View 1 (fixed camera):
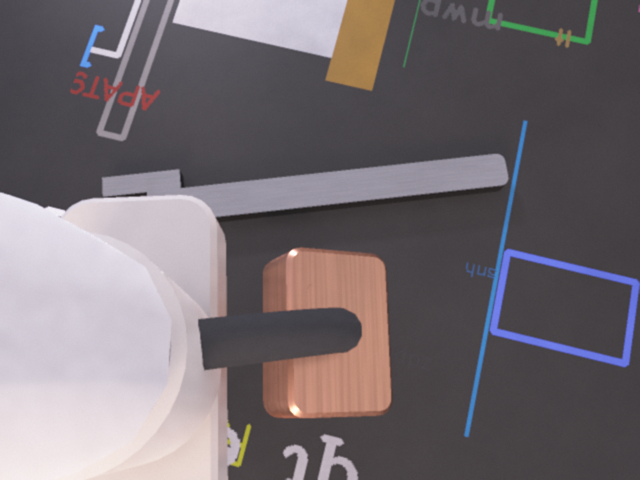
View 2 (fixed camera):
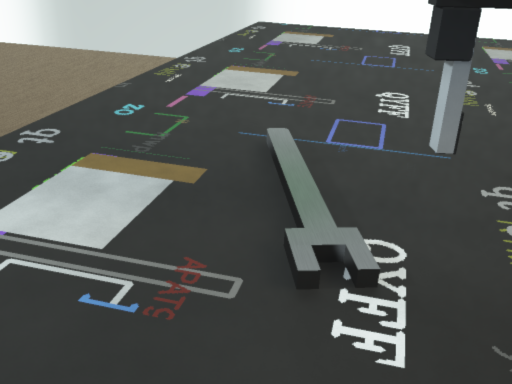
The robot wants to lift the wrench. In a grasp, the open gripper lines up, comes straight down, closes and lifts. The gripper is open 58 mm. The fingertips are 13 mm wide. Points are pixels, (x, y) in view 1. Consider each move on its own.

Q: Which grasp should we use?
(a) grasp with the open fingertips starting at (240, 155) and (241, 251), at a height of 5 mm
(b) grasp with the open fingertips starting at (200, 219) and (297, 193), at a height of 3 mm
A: (a)

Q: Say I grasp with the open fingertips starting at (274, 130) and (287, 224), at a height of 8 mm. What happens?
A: It's held firmly, and lifts cleanly.

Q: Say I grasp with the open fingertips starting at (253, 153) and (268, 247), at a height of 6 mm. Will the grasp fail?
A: No.
